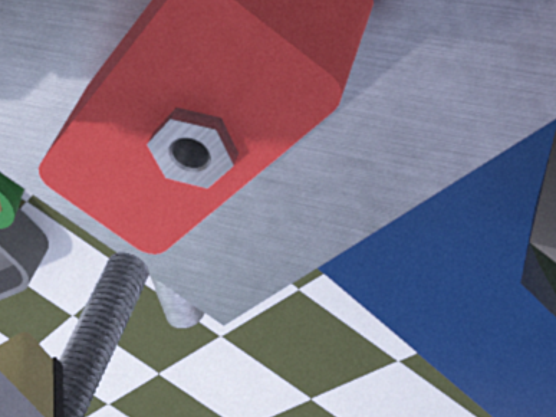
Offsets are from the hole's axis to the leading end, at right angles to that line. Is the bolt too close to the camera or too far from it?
Too close
